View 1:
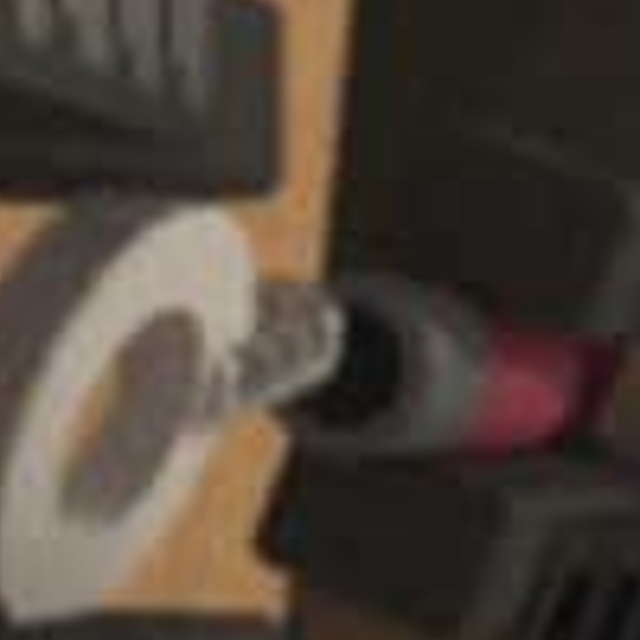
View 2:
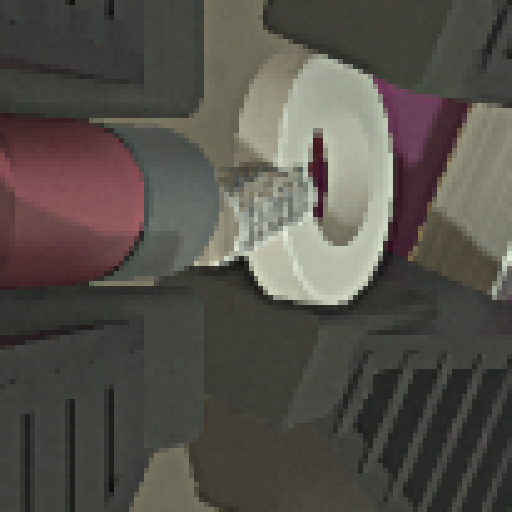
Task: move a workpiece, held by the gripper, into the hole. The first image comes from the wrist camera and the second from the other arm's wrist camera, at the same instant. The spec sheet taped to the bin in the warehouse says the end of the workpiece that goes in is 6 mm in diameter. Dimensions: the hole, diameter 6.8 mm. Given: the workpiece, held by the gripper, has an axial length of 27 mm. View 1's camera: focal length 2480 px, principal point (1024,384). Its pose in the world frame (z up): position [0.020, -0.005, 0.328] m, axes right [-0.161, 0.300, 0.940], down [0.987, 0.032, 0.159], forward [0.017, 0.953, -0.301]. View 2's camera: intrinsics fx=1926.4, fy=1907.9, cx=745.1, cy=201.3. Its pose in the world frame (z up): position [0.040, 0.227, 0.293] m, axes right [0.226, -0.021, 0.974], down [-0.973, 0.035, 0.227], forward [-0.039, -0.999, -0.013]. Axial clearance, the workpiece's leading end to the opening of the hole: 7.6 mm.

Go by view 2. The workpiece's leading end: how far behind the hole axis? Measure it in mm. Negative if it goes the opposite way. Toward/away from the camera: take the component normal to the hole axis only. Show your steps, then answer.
View 2: tip at (200,225), hole at (148,201)
View 1: tip at (286,332), hole at (343,365)
Let g be the gap along the axis, d the offset away from view 2's camera, and s the offset downward in view 2
s ≈ 1.6 mm
In view 2 it looks 3.3 mm out along the axis: 0.45 g - 0.89 d + 0.01 s = 3.3
In view 1 it looks 2.8 mm out along the axis: 0.41 g + 0.85 d - 0.33 s = 2.8
Solving: g = 7.7 mm, d = 0.2 mm
So: 0.2
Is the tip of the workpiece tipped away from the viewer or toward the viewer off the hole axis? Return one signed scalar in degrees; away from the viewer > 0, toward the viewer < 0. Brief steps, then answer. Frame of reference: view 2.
Tip at (200,225)
20 mm back along its center line: (331,171)
If it were straight, that would be at (318,222)
The difference has a component of 16.0 px toward the viewer
At about 12.48 px/mm, that's 16.0 / 12.48 = 1.3 mm
Its tail end leans asin(1.3 / 20) = 4° that way, so its tip points away from the viewer
So: 4
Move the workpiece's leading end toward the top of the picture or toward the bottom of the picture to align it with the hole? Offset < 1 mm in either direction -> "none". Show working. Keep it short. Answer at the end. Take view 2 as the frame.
Tip at (200,225), hole at (148,201)
Gap along the axis ≈ 7.6 mm
Pushed straight in, it lands at (145,226)
Its miss has a component of 25.0 px toward the bottom of the picture
Scale that way ≈ 15.97 px/mm
Offset = 25.0 / 15.97 = 1.6 mm
So: up
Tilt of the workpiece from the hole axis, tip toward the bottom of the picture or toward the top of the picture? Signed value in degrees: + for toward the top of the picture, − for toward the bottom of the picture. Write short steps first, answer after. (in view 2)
Tip at (200,225)
20 mm back along its center line: (331,171)
If it were straight, that would be at (318,222)
The difference has a component of 50.8 px toward the top of the picture
At about 13.03 px/mm, that's 50.8 / 13.03 = 3.9 mm
Its tail end leans asin(3.9 / 20) = 11° that way, so its tip points toward the bottom of the picture
So: -11
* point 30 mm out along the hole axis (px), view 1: (28,354)
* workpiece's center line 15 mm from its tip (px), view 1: (129,393)
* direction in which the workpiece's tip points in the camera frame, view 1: [0.17, -0.20, 0.97]
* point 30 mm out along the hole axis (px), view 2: (332,201)
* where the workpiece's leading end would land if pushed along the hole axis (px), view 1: (352,336)
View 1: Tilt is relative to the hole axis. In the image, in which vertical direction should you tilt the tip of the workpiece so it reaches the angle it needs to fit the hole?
Down
